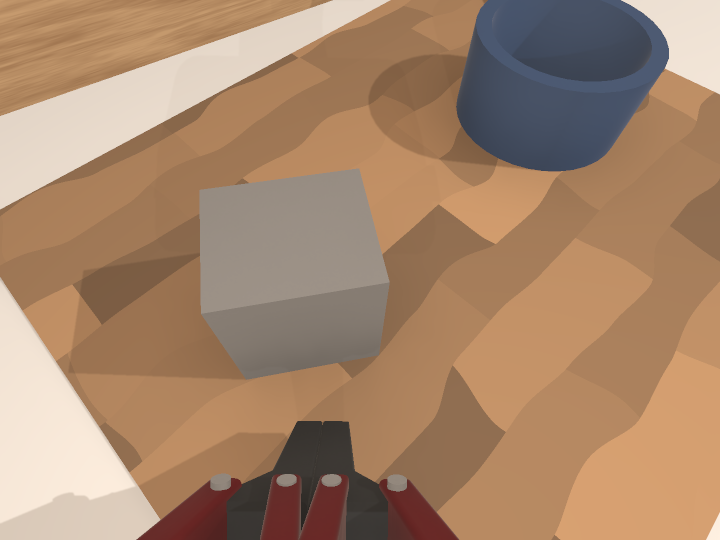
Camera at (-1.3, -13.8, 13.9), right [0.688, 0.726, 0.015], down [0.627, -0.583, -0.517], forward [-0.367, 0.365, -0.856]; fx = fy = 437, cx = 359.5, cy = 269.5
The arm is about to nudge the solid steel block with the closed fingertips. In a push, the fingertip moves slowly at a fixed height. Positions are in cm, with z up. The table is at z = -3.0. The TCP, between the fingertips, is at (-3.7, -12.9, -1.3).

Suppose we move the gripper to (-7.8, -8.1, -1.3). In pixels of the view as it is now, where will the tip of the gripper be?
(345, 283)

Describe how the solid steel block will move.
It slides, and turns counterclockwise by about 35° (seen from above).
